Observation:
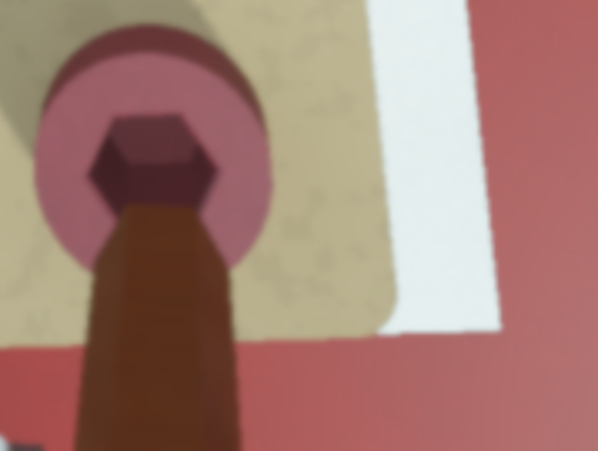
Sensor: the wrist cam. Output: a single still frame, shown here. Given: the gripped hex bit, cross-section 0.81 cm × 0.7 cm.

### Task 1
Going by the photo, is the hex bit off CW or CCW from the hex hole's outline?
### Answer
It's off 6° CW.
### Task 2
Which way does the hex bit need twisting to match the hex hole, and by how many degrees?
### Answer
Counterclockwise, 6°
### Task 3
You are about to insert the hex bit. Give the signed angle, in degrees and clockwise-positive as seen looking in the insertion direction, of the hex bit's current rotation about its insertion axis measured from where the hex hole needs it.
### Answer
+6°
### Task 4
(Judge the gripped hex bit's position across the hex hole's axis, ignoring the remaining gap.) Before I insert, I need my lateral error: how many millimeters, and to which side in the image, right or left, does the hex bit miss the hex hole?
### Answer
1 mm, right
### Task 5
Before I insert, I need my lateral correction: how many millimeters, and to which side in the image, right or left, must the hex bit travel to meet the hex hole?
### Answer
1 mm, left
